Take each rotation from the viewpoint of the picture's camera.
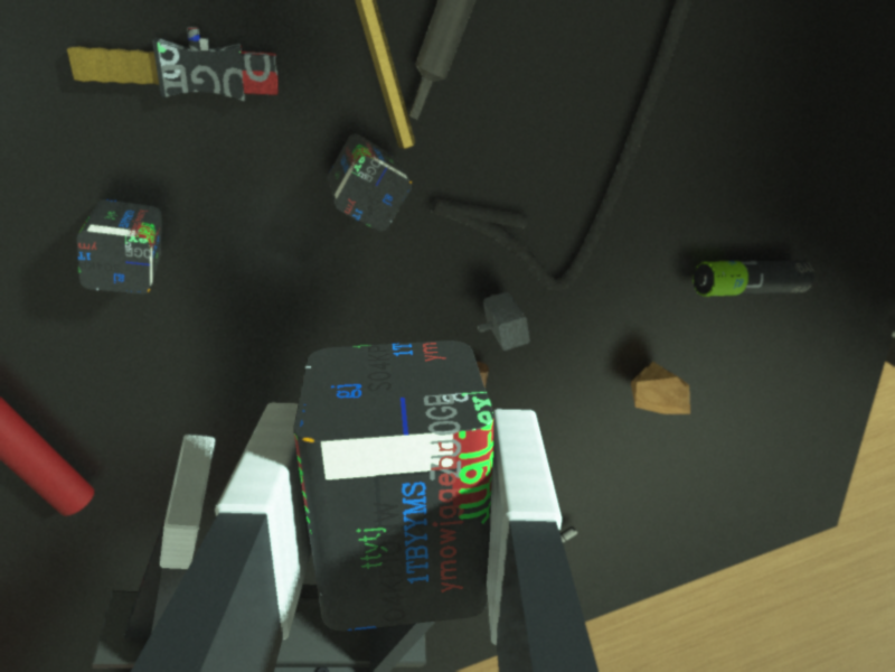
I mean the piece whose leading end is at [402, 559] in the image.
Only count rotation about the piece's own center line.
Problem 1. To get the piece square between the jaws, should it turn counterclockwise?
no
